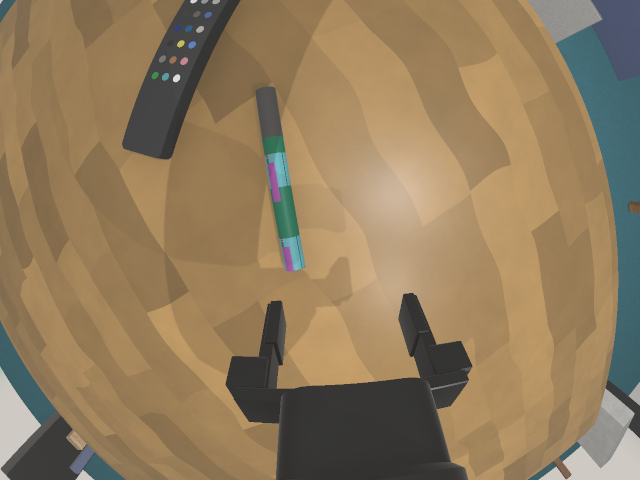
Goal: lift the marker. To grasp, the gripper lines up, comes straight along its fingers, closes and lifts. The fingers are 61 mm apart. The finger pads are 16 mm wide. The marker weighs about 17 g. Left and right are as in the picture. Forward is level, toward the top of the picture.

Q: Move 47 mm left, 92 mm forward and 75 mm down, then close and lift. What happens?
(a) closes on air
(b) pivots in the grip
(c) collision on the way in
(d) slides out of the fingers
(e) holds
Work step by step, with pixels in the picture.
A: Open fingertips: [233, 154] and [312, 147]
Their height above the table: 7 mm
Way in: clear.
The fingers overlap it by 13 mm from their tips.
Width at the pads: 17 mm
Once gripped, the pads press on it head-on.
Weight: about 17 g
Center of mass: [278, 177]
The pads can hold that.
Answer: e
